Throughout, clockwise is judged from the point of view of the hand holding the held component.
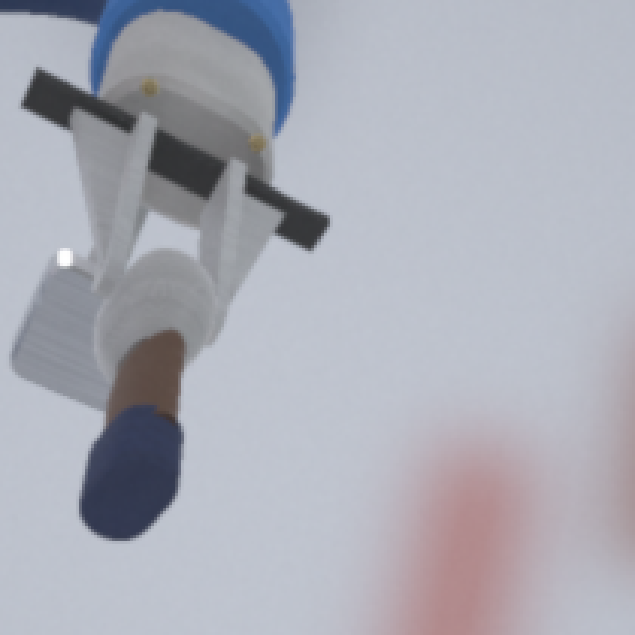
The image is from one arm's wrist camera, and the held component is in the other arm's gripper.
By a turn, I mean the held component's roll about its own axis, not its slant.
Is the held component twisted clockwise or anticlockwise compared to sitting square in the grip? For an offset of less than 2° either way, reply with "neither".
anticlockwise
